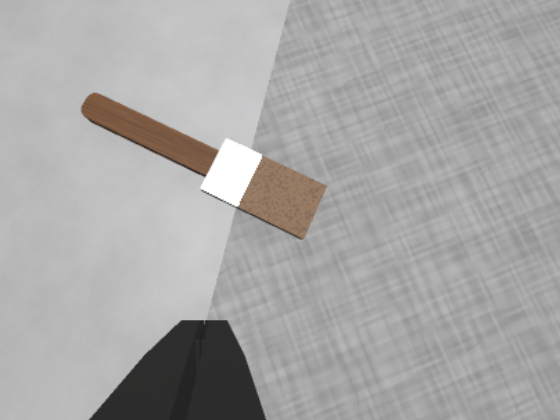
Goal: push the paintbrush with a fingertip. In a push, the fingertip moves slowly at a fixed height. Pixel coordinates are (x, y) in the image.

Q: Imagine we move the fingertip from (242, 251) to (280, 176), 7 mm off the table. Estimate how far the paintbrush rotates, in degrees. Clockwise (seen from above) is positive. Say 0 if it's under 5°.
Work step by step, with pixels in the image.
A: In the image, it goes mostly up.
The center of mass is at (214, 165).
The push's line passes right of the center of mass.
Pushing up, right of the center of mass, turns it counterclockwise.
Answer: -24
